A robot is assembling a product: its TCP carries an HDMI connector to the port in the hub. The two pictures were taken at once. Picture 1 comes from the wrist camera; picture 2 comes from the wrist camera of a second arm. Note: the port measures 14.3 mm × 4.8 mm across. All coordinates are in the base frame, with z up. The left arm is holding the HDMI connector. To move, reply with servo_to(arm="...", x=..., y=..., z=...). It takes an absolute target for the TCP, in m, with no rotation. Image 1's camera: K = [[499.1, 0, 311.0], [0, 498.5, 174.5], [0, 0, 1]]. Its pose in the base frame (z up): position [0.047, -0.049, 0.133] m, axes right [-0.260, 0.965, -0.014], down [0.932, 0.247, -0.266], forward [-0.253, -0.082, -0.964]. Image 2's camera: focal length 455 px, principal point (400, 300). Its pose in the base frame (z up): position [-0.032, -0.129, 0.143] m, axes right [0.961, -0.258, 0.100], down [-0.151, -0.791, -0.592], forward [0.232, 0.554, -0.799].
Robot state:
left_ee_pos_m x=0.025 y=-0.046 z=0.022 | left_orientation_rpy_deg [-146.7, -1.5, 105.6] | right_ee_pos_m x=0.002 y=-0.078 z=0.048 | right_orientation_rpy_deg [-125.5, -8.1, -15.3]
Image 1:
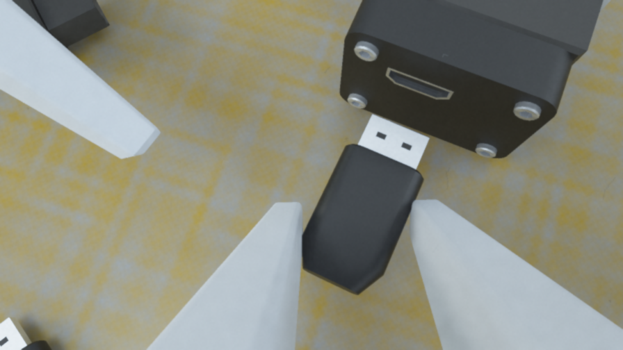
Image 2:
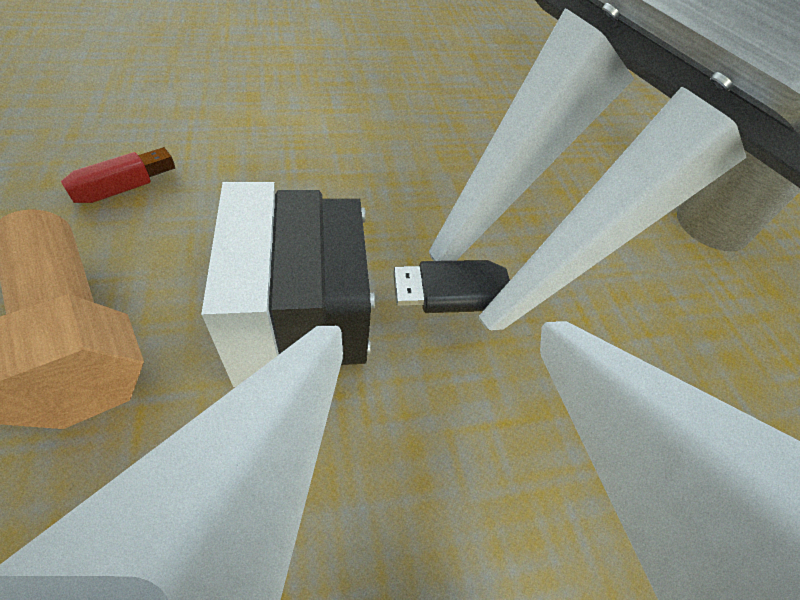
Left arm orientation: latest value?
[-146.7, -1.5, 105.6]
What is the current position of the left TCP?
x=0.025 y=-0.046 z=0.022
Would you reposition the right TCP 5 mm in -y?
servo_to(arm="right", x=0.002, y=-0.083, z=0.048)
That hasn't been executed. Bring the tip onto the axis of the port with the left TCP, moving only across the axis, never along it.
servo_to(arm="left", x=0.025, y=-0.046, z=0.025)
